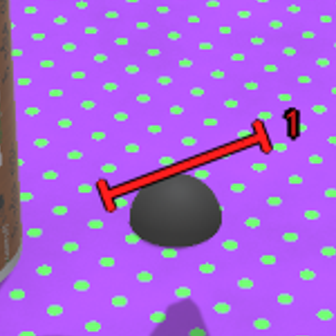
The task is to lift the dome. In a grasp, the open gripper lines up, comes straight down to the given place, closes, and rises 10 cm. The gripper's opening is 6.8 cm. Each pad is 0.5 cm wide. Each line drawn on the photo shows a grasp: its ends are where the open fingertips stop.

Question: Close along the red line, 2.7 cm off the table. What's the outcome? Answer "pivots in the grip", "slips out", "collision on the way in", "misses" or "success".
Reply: misses
